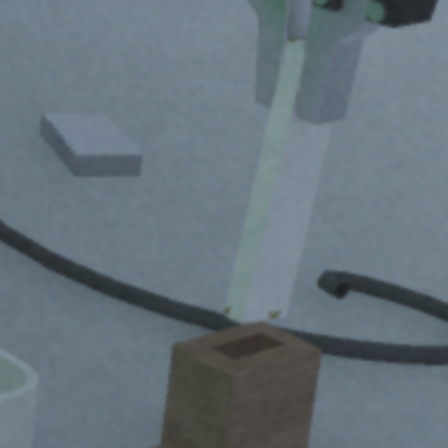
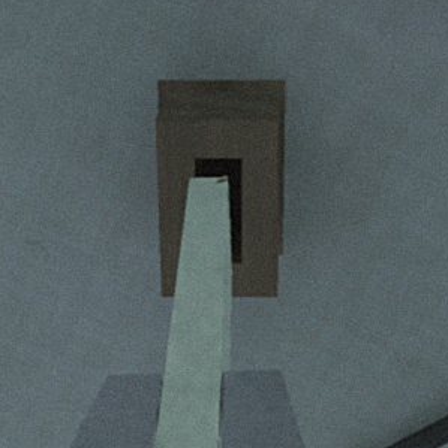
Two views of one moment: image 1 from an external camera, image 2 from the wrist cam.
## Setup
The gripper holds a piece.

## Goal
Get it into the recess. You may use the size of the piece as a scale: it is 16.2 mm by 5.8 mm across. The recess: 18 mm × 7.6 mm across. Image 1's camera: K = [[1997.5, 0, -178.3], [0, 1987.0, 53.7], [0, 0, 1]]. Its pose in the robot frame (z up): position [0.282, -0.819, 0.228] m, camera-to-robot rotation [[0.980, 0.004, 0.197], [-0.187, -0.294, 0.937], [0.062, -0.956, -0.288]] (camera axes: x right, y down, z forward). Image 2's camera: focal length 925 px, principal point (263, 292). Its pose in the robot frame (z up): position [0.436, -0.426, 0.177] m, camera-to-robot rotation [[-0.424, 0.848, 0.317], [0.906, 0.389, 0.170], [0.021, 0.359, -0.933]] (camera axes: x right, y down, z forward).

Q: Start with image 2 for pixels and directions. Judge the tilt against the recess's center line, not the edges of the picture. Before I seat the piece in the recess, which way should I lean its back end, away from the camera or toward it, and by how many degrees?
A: Toward the camera, by 8.3 degrees.

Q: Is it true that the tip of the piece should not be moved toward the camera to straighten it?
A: Yes

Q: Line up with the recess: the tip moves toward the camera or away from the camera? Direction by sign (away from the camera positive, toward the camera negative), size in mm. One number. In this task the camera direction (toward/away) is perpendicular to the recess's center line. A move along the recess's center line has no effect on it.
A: 0

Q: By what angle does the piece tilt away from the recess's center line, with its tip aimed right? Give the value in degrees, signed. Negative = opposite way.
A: -0.9

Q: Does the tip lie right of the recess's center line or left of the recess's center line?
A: Left

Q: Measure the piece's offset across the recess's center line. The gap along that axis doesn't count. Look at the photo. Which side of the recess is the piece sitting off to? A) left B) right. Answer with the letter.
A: A

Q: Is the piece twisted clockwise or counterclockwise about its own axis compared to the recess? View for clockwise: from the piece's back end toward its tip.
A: Counterclockwise

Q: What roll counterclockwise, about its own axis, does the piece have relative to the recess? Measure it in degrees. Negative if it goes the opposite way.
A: 1.8

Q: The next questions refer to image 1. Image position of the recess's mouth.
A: (247, 346)

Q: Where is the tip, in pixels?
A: (253, 319)

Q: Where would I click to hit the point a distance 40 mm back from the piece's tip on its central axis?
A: (292, 159)

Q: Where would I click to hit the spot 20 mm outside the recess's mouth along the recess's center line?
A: (258, 269)

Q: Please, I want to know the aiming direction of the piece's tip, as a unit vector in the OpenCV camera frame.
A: [-0.18, 0.96, 0.20]

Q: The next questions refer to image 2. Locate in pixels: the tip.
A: (211, 223)

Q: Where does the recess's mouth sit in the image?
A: (218, 212)

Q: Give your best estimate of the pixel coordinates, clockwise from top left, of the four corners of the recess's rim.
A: (194, 158), (241, 158), (242, 263), (196, 263)

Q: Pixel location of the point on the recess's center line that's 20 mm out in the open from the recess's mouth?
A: (215, 250)

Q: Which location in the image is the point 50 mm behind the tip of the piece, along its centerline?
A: (198, 417)

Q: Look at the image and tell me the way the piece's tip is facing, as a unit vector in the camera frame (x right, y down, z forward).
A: [-0.02, -0.49, 0.87]

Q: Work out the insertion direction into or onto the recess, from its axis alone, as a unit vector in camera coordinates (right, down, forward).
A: [-0.02, -0.36, 0.93]

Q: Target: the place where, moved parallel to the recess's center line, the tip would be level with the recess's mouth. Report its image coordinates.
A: (213, 210)

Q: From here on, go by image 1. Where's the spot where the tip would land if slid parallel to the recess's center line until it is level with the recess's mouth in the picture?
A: (249, 347)

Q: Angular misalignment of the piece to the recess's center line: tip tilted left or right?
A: Left

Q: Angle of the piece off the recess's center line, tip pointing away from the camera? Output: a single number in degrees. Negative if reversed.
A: -6.5

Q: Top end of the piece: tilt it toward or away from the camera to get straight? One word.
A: toward
